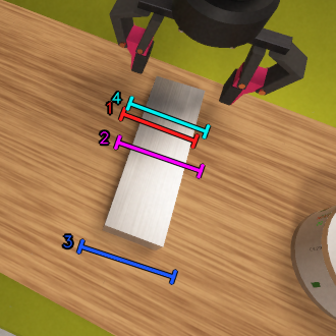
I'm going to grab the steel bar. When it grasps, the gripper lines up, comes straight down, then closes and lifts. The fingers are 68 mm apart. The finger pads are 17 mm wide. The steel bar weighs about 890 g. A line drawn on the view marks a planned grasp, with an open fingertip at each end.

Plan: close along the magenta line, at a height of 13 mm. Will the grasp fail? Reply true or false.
false
